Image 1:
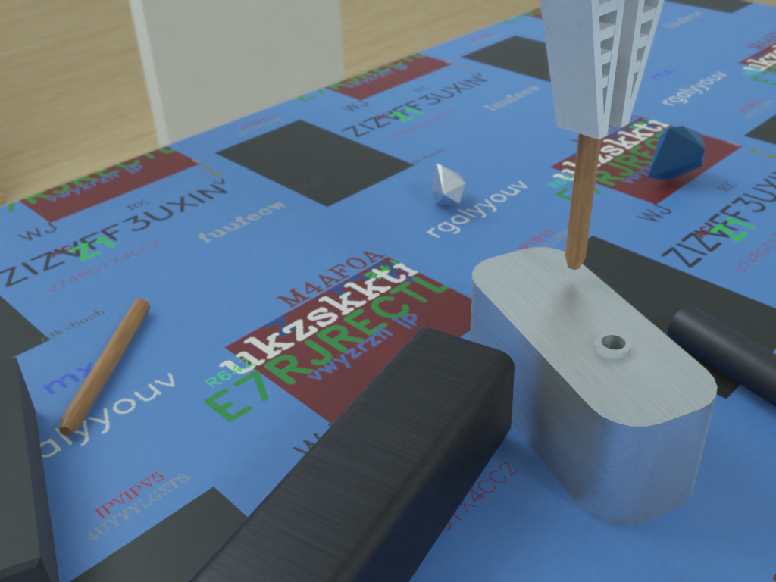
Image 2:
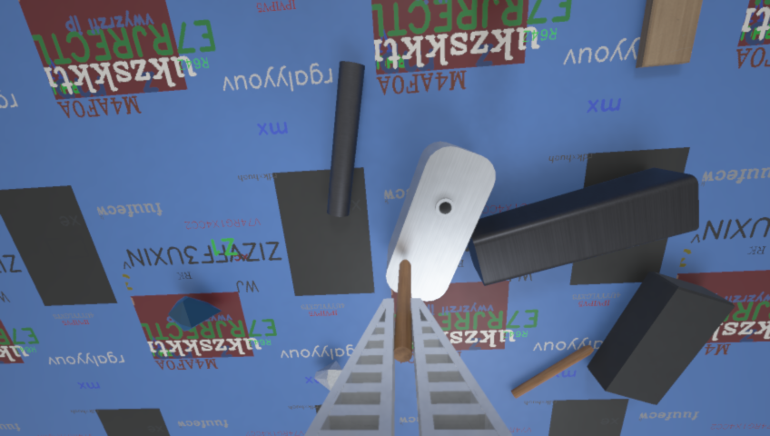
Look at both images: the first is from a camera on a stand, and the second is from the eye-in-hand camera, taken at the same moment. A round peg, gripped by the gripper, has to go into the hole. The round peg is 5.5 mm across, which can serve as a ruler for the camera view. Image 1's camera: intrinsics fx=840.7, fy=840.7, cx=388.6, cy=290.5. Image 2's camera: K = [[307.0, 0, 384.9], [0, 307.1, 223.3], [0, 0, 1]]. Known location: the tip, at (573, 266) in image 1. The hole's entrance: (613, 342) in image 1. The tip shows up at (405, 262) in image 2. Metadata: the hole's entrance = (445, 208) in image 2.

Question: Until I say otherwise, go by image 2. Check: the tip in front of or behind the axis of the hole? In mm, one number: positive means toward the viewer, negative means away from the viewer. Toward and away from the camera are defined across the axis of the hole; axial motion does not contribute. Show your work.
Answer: Image 2: tip at (405, 262), hole at (445, 208)
Image 1: tip at (573, 266), hole at (613, 342)
Let g be the gap along the axis, d the offset away from image 2's camera, and s the offset to the right in image 2
s ≈ -23.6 mm
In image 2 it looks 13.5 mm out along the axis: 0.31 g + 0.91 d + 0.26 s = 13.5
In image 1 it looks 18.7 mm out along the axis: 0.8 g + 0.17 d - 0.57 s = 18.7
Solving: g = 2.1 mm, d = 20.9 mm
Final answer: -20.9
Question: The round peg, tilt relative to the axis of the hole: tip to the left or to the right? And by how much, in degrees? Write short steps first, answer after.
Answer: Tip at (405, 262)
50 mm back along its center line: (403, 332)
If it were straight, that would be at (409, 332)
The difference has a component of 6.2 px to the left
At about 3.14 px/mm, that's 6.2 / 3.14 = 2.0 mm
Its back end leans asin(2.0 / 50) = 2° that way, so its tip points to the right
Final answer: 2 degrees right
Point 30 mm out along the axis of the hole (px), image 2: (458, 231)
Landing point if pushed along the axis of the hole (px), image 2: (405, 260)
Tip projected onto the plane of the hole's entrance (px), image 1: (573, 272)
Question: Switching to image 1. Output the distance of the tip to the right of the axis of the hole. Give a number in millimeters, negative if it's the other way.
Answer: -12.0
